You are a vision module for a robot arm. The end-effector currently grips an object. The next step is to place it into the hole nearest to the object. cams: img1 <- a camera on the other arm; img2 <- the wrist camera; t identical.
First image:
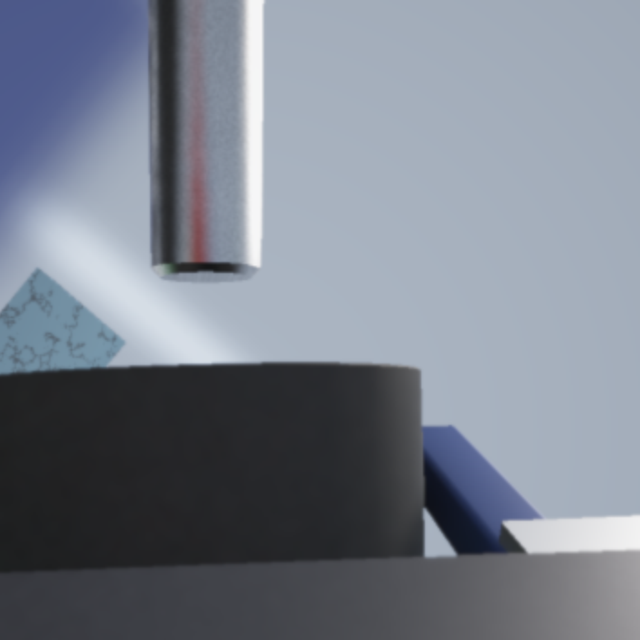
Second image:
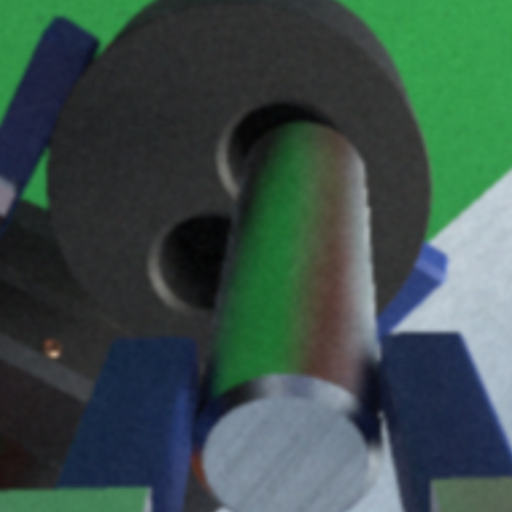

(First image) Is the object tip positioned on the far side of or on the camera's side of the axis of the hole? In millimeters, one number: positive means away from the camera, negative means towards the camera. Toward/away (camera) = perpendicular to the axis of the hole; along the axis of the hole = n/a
+5.7
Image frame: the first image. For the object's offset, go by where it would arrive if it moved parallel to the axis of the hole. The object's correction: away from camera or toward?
Toward the camera.
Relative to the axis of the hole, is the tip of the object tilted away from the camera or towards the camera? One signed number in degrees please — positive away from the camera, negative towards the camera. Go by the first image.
+5.0
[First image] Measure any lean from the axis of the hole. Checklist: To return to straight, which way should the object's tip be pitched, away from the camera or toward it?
The tip should be pitched 5.0° toward the camera.
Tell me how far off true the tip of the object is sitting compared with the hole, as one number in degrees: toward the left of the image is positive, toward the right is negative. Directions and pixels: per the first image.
1.7°
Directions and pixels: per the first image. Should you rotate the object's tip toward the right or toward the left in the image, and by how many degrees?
Toward the right, 1.7°
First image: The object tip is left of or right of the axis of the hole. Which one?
Right
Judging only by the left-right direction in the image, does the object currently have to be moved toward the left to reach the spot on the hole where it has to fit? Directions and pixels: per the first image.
Yes
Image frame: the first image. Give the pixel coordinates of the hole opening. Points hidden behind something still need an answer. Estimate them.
[199, 382]
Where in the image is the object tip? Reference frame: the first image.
[205, 277]
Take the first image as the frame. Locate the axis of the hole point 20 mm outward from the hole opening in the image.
[196, 286]
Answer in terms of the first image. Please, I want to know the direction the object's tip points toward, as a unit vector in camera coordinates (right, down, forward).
[0.00, 0.99, 0.12]
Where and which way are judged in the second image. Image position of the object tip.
[303, 177]
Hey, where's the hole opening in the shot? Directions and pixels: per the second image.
[281, 159]
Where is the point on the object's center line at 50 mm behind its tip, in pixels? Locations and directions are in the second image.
[295, 310]
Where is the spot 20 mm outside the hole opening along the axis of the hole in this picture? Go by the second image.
[279, 189]
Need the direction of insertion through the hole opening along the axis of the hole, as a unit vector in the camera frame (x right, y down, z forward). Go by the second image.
[-0.02, -0.43, 0.90]
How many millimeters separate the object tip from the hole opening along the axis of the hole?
22.9 mm
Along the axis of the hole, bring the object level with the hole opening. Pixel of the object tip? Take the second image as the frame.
[303, 143]
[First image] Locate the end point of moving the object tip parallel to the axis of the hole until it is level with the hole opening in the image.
[208, 383]
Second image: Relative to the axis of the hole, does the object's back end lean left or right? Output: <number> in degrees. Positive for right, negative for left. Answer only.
-1.2
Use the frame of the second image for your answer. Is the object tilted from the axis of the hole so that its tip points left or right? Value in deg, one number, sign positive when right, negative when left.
+1.2
